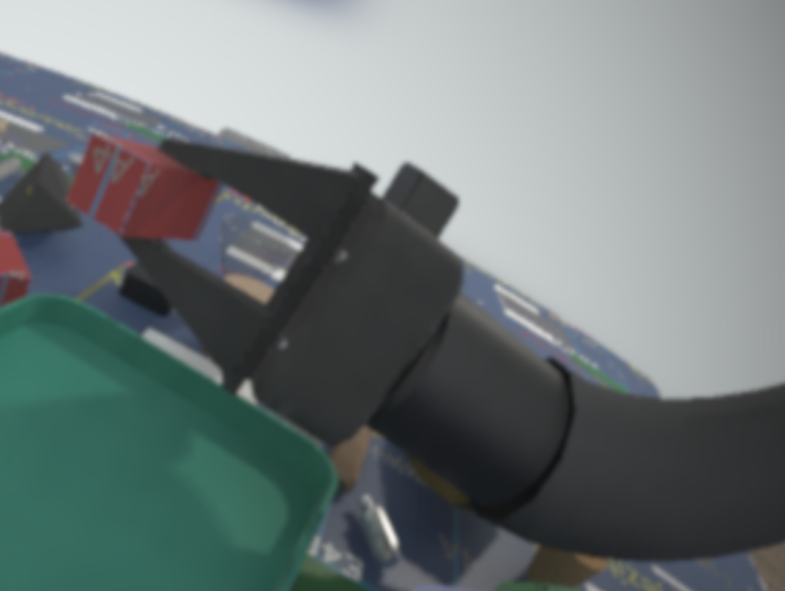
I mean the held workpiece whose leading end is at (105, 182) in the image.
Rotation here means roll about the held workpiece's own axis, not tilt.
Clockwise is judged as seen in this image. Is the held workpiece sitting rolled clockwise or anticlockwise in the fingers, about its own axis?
Anticlockwise

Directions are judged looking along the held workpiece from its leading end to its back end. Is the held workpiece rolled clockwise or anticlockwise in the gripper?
Anticlockwise

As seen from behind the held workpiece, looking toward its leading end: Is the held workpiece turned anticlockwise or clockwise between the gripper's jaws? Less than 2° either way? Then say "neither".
Clockwise
